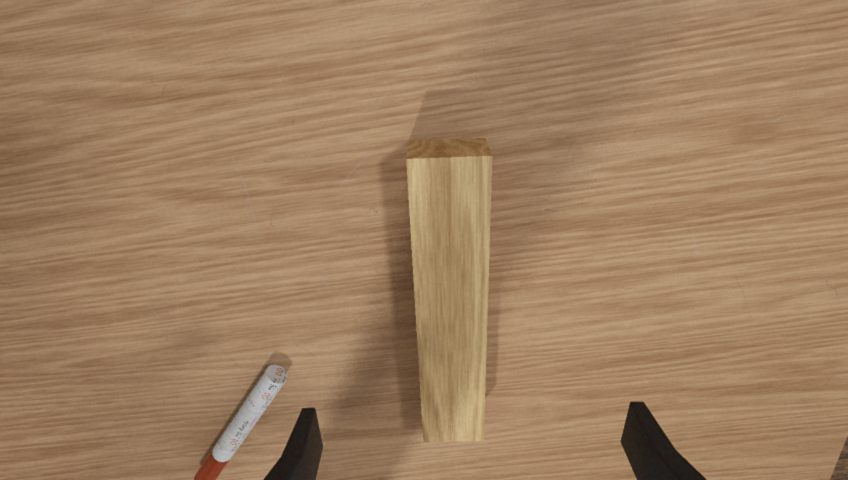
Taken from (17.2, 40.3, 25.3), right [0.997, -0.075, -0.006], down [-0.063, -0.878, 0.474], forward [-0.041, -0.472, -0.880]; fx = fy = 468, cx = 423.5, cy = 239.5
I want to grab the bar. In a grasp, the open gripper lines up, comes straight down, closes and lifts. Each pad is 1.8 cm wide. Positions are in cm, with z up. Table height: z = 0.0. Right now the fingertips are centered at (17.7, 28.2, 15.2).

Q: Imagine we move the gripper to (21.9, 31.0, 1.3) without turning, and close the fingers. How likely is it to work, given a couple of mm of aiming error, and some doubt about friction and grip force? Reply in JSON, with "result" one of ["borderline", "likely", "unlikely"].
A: {"result": "unlikely"}
